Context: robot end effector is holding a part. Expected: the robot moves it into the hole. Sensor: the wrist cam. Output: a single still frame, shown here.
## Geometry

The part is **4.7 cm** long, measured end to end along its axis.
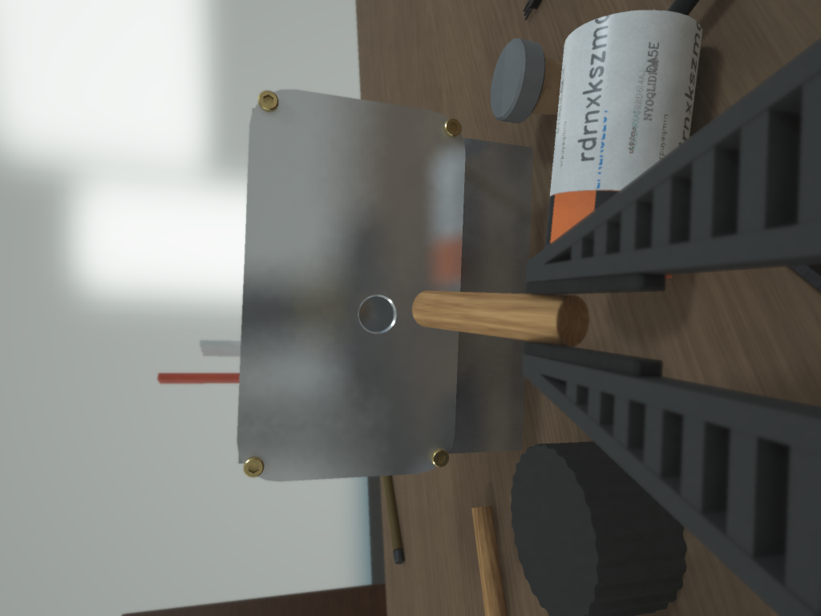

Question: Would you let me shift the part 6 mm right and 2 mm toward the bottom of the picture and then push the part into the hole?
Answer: No. That move goes the wrong way. Tilt the part's back end 19° left and 2° toward the top of the picture, pivoting on its tip. Shift the part 6 mm left and 2 mm toward the bottom of the picture. Then push it straight in.
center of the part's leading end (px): (427, 308)
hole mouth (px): (377, 314)
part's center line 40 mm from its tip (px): (545, 318)
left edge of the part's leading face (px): (412, 309)
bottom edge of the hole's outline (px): (377, 332)
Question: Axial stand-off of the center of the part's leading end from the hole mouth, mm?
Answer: Unclear when looking along the axis: about 29 to 47 mm. A look from the side would help.
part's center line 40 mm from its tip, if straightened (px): (488, 311)
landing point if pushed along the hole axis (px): (393, 307)
